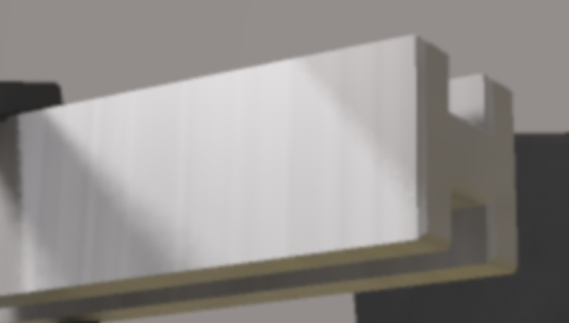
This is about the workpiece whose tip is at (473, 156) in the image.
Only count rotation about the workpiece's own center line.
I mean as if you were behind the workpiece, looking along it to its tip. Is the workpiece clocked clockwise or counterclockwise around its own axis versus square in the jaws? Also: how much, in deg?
counterclockwise, 22°

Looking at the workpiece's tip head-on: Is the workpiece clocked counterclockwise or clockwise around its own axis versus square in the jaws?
clockwise
